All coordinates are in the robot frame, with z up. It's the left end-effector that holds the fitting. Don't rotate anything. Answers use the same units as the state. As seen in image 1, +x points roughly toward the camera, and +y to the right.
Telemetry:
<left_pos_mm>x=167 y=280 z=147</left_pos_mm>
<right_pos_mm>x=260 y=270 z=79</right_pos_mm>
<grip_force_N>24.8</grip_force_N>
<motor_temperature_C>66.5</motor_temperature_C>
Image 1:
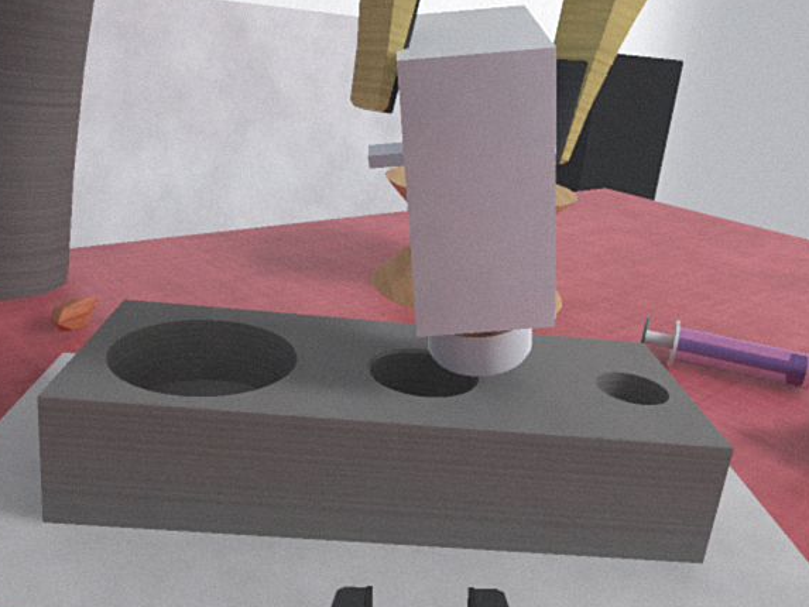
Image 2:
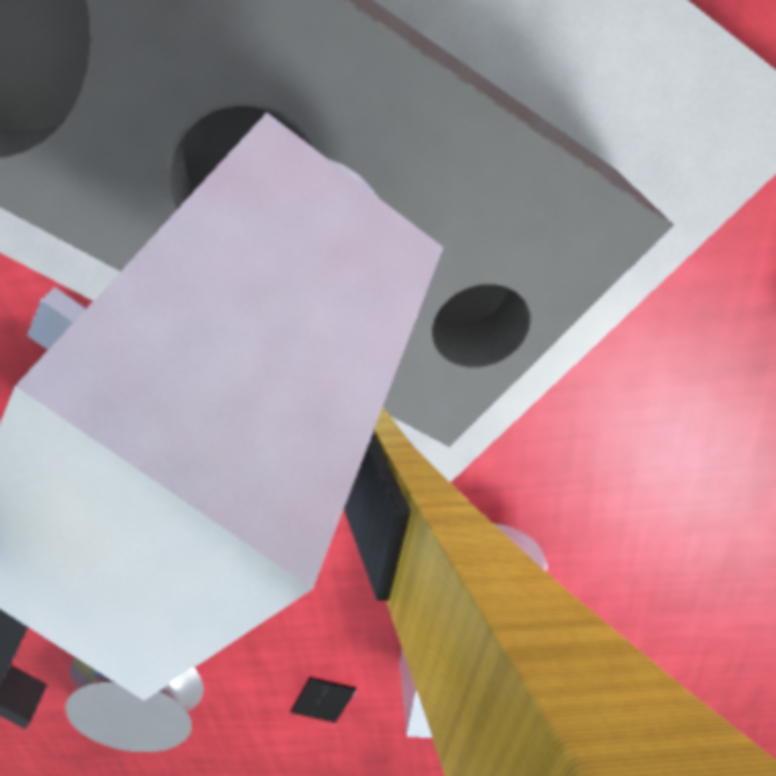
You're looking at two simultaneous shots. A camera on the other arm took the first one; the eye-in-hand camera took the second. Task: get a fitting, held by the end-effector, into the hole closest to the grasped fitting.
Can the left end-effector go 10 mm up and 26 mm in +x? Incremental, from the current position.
x=26 y=0 z=10
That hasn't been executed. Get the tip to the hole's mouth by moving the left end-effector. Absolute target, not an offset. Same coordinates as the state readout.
x=170 y=263 z=138
